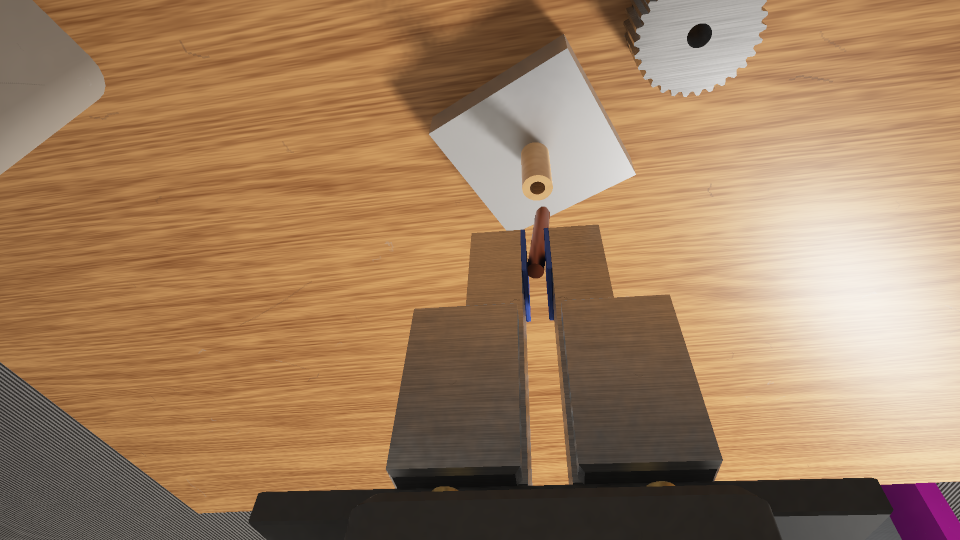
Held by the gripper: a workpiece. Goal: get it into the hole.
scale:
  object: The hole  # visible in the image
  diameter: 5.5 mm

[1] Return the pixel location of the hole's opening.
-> [537, 188]
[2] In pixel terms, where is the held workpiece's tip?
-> [543, 210]
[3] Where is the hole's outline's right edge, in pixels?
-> [545, 187]
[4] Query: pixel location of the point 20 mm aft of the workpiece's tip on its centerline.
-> [539, 238]
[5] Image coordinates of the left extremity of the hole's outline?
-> [529, 188]
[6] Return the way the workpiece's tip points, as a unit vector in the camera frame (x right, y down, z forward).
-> [0.15, -0.53, 0.84]
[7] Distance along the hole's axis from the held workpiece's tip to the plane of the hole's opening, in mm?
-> 11.9 mm
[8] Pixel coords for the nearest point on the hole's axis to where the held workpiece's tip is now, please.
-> [539, 207]
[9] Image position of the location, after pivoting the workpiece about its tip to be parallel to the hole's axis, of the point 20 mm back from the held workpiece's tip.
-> [546, 248]
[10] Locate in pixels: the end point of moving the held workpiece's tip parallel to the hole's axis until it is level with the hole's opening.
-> [541, 190]
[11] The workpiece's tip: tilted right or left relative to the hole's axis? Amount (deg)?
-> 6 degrees right
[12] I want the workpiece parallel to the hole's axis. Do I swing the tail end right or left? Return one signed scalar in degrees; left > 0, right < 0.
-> -6
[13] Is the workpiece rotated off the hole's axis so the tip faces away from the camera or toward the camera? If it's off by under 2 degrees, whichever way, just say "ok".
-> away
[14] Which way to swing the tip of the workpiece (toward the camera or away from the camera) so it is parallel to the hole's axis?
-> toward
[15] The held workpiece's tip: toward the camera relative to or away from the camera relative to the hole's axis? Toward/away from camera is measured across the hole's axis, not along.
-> away
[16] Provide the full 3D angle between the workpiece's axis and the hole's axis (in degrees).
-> 13
